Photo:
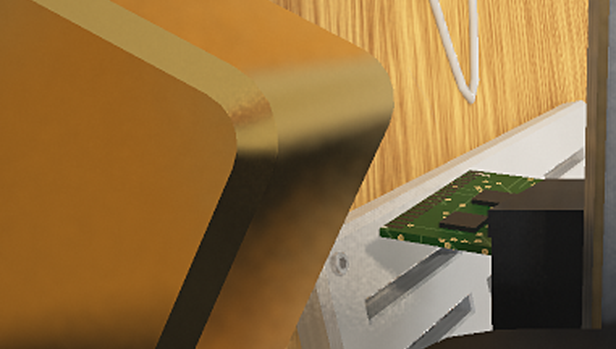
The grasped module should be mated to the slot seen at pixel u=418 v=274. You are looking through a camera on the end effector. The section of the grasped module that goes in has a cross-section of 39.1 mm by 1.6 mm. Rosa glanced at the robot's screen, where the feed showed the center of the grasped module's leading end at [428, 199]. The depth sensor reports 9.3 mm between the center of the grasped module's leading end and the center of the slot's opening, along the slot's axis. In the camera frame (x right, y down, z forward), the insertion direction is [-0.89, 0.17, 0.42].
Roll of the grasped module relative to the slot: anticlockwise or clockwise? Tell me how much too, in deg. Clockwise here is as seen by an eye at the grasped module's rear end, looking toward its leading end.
Anticlockwise, 3°
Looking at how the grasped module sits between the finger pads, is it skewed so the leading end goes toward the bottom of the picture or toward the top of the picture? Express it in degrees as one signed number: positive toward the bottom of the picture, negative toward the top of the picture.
0
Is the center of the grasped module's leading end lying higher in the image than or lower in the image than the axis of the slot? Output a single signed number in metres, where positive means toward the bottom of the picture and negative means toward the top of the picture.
-0.0152
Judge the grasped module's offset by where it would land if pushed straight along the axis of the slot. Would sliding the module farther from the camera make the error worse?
No
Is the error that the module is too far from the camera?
No
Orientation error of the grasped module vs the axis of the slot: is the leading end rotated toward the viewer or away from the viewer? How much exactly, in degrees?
Toward, 3°
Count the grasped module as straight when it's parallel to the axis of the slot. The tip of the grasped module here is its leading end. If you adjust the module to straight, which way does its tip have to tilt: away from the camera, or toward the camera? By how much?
Away from the camera, 3 degrees
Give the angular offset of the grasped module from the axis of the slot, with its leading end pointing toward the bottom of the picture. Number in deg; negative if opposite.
-14
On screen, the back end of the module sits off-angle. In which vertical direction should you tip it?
Up
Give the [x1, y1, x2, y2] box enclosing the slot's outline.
[366, 237, 461, 320]
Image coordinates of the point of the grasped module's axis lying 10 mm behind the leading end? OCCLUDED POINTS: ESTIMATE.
[473, 206]
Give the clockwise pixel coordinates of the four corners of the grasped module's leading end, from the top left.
[378, 228], [468, 169], [468, 176], [378, 236]
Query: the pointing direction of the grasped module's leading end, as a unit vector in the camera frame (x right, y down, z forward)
[-0.91, -0.08, 0.40]
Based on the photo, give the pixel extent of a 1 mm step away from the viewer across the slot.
2.4
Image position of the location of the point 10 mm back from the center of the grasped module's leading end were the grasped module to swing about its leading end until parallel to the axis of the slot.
[471, 193]
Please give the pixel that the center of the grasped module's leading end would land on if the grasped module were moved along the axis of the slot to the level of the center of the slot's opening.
[389, 205]
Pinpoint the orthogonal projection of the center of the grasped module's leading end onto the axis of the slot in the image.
[456, 271]
